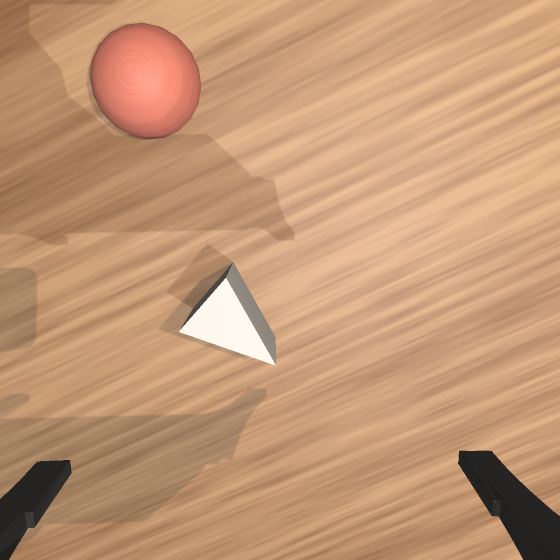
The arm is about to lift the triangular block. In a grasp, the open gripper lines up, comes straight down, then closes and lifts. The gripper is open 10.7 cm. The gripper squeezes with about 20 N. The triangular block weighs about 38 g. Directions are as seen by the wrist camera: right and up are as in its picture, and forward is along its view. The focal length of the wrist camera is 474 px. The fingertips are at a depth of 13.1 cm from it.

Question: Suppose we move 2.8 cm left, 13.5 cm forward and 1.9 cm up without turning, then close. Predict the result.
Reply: It's held firmly, and lifts cleanly.

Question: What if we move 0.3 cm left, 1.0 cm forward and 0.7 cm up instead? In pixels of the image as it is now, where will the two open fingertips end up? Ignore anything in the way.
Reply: (77, 429) and (436, 421)

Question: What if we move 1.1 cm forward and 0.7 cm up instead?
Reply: (88, 426) and (443, 418)

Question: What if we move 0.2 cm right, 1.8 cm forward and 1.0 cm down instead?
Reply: (104, 474) and (443, 466)

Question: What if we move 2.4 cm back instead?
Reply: (24, 507) and (497, 496)
